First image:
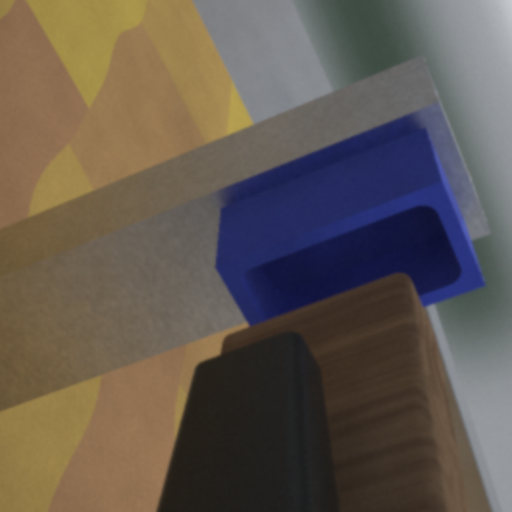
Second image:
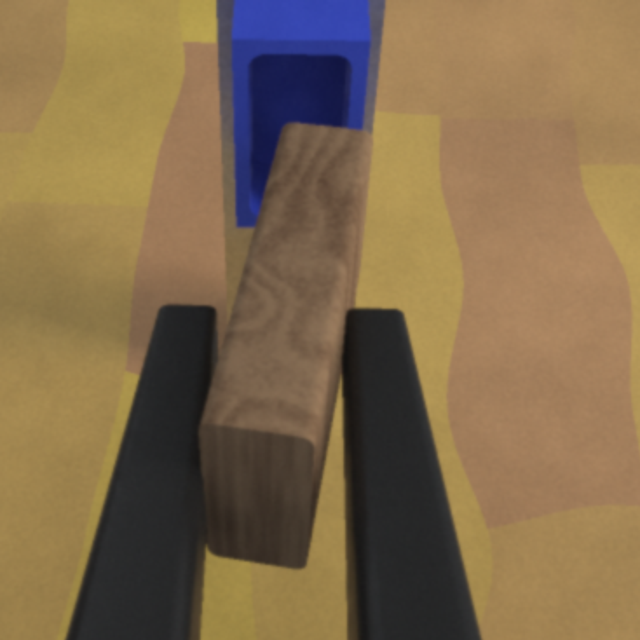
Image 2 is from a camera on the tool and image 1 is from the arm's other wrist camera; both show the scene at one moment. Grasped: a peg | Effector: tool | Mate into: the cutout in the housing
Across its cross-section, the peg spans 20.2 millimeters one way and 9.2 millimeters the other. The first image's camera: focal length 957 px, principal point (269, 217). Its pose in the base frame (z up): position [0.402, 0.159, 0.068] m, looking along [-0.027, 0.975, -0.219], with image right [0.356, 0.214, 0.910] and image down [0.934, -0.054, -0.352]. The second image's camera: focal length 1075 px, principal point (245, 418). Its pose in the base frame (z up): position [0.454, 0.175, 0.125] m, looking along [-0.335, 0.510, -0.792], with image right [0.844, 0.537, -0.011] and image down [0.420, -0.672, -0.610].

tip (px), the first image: (328, 342)
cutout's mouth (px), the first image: (351, 276)
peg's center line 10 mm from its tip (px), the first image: (328, 398)
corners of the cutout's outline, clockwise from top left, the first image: (235, 274), (432, 200), (466, 279), (277, 346)
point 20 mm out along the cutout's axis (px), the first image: (367, 411)
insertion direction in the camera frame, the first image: [0.00, -0.52, 0.85]
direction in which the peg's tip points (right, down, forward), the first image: [0.06, -0.39, 0.92]
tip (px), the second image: (323, 205)
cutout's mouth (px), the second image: (297, 142)
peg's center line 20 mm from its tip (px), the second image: (292, 342)
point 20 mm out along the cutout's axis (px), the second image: (296, 275)
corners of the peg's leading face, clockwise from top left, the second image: (281, 121), (374, 131), (359, 278), (278, 268)
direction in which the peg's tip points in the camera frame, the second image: [0.19, -0.77, 0.60]
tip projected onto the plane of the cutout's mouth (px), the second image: (322, 172)
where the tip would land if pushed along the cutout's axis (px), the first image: (326, 309)
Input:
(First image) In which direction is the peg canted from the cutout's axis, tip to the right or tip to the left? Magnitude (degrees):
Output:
2° right
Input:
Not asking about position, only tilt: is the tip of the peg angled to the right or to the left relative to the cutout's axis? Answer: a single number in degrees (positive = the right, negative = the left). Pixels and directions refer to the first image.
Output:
2
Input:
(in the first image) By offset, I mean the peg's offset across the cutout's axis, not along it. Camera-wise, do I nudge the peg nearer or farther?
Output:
nearer
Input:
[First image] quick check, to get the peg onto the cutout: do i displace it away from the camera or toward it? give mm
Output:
toward the camera, 3.9 mm
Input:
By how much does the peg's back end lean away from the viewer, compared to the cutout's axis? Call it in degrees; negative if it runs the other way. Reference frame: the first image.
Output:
-9
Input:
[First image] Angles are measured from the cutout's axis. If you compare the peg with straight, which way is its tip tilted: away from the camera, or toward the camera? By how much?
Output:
Away from the camera, 9 degrees
